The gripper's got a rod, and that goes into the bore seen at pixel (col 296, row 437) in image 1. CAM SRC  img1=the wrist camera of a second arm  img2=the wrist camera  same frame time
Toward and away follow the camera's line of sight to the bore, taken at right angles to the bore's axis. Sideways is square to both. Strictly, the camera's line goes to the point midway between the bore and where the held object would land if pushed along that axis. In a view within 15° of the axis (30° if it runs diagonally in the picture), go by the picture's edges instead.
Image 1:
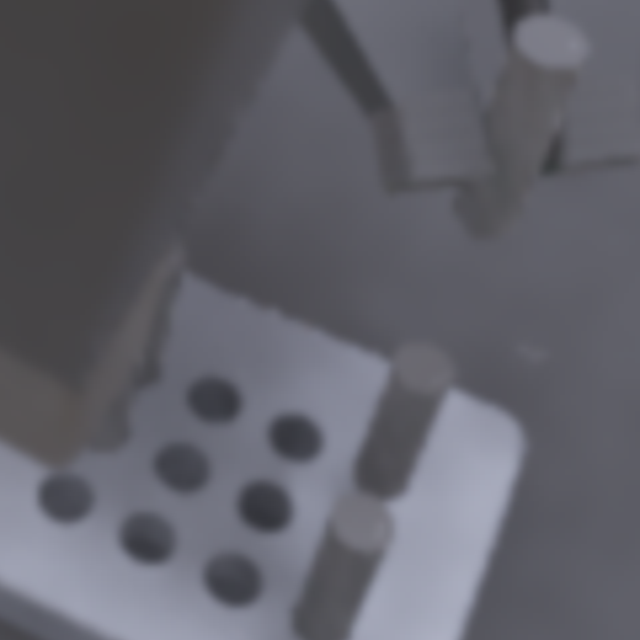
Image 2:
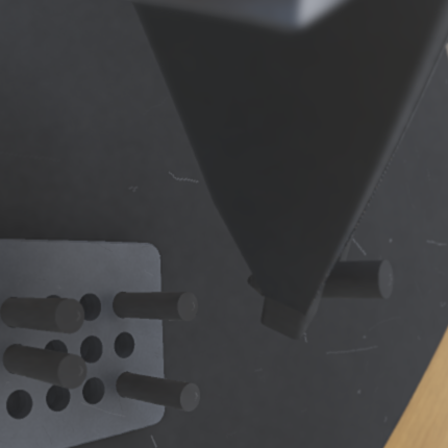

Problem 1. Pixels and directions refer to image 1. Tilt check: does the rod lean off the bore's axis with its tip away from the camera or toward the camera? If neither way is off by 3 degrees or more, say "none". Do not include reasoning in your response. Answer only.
none
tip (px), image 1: (476, 233)
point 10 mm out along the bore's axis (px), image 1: (309, 396)
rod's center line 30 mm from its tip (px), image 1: (546, 53)
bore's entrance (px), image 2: (89, 307)
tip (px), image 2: (250, 280)
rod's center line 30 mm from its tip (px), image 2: (377, 279)
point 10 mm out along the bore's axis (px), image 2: (113, 307)
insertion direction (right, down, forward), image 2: [-0.71, 0.01, 0.70]
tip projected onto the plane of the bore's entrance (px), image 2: (122, 283)
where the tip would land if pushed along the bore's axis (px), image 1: (393, 439)
